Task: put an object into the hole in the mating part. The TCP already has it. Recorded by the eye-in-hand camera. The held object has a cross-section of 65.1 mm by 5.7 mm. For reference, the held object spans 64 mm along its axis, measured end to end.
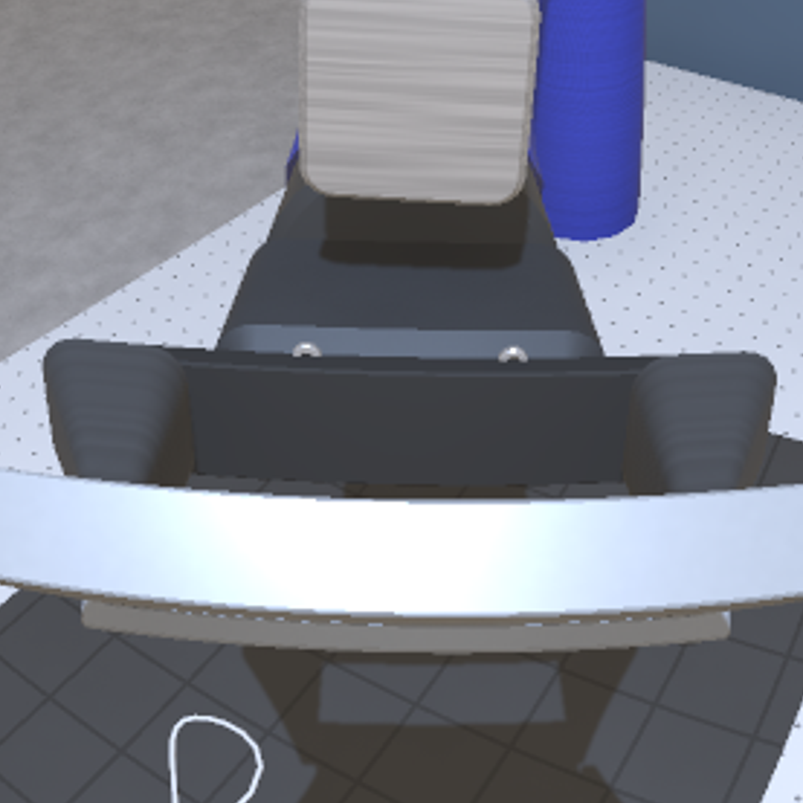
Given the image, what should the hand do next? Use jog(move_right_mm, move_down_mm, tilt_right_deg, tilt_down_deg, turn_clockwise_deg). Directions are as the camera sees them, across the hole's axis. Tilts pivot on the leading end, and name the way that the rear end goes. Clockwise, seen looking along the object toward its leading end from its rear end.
jog(0.0, -0.3, 0, 0, 0)
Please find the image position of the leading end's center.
(406, 598)
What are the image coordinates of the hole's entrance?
(406, 596)
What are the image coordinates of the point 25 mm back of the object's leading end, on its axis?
(406, 589)
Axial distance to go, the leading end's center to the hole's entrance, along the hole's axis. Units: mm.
Can't tell exactly when looking along the axis: probably 0 to 12 mm. A look from the side would help.
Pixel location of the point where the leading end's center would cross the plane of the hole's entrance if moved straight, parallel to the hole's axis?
(406, 599)
